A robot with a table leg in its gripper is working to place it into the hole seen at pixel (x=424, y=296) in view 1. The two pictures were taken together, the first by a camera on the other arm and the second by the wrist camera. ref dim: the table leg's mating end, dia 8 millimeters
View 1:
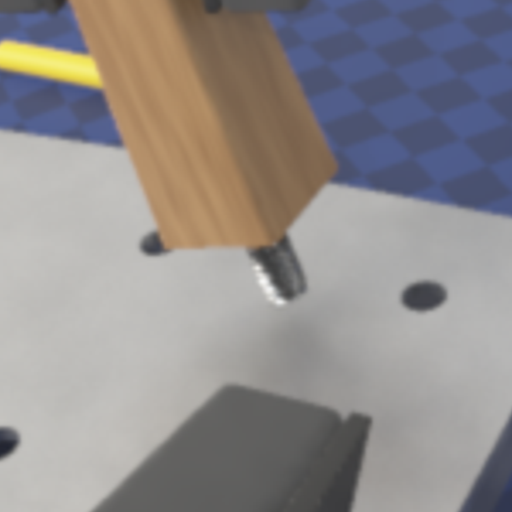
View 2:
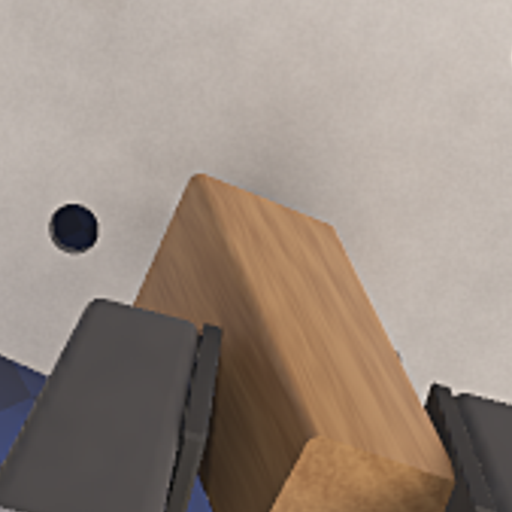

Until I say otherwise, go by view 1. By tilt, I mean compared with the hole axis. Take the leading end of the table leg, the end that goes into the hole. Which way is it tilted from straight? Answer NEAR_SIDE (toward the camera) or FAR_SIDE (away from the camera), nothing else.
NEAR_SIDE
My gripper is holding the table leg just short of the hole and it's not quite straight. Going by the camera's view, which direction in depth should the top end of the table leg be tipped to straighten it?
Toward the camera
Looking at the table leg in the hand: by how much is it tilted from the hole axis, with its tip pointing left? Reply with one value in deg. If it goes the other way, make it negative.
-10.8
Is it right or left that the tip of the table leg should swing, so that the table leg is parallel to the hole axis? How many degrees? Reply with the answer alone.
10.8° left
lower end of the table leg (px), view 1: x=288, y=292
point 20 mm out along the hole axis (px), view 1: x=413, y=206
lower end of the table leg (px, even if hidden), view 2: x=214, y=229
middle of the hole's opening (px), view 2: x=73, y=229
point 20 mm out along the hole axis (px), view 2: x=52, y=258
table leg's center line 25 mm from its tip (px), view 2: x=241, y=290
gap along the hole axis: 4.4 mm
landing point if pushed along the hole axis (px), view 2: x=215, y=224
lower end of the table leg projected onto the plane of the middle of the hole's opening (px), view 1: x=292, y=311
